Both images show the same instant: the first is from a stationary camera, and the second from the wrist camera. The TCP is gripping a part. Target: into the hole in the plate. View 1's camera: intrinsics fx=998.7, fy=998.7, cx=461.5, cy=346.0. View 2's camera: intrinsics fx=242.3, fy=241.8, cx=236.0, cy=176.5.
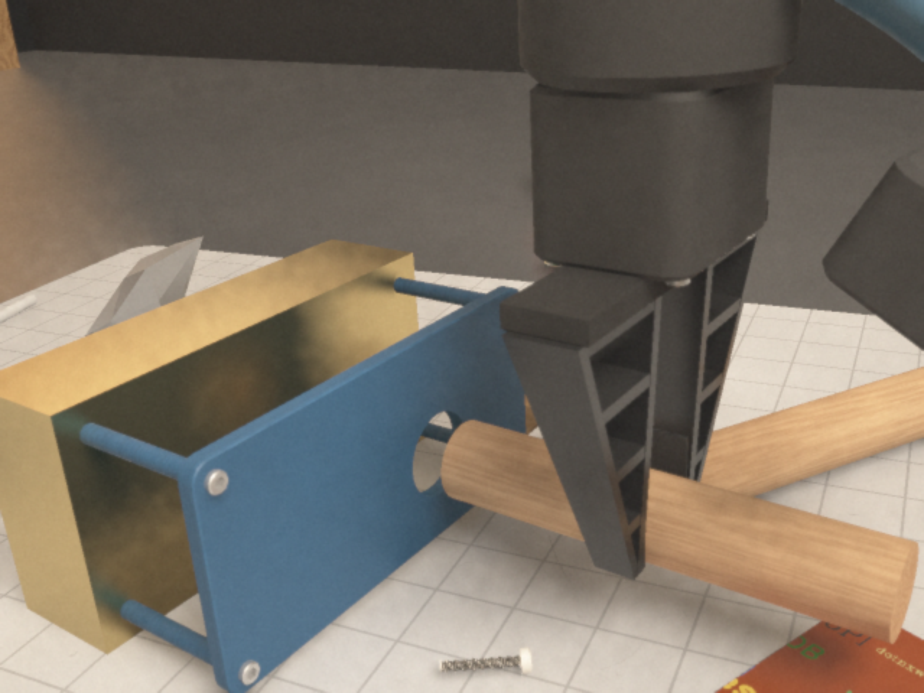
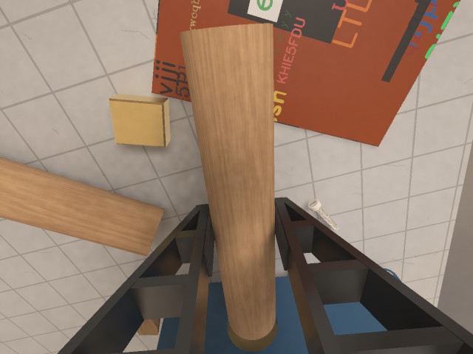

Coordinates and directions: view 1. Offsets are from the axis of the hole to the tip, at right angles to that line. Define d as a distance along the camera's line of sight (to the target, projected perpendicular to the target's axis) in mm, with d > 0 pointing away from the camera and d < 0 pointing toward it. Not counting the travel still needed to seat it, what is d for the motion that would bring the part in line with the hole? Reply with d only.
1

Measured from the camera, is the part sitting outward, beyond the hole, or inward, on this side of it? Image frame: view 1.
Inward
